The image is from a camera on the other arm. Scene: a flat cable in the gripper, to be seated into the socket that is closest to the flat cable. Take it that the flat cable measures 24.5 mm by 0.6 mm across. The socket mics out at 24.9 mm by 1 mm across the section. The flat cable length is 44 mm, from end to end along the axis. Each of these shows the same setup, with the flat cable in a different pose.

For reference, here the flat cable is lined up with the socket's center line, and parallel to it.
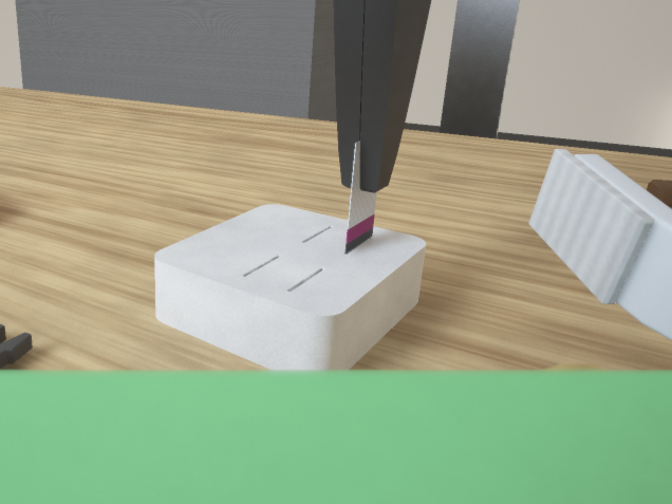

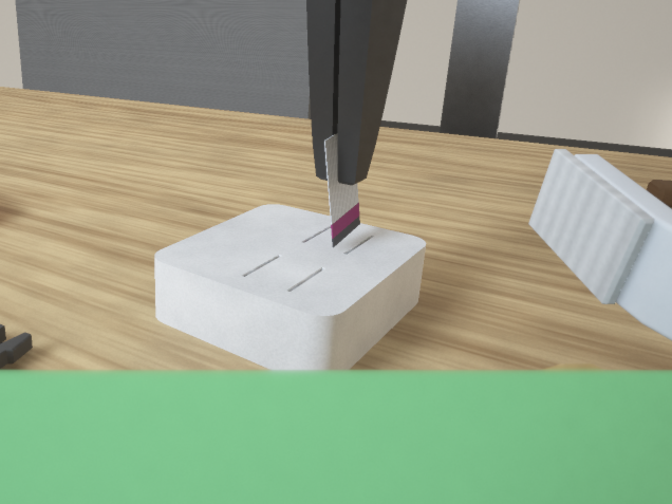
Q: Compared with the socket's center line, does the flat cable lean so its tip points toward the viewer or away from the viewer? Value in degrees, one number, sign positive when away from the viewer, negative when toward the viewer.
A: +4

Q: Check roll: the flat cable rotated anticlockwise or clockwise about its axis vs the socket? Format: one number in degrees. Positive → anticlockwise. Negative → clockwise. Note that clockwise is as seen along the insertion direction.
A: 0

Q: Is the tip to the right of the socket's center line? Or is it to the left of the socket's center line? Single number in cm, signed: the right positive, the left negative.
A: -0.52

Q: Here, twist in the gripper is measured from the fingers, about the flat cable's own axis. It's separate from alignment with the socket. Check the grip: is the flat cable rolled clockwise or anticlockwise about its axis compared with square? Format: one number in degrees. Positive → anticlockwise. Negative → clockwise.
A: +1

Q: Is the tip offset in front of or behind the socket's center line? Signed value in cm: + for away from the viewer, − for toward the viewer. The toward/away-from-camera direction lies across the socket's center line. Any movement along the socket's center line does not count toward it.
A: +0.19
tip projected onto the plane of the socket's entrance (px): (346, 241)
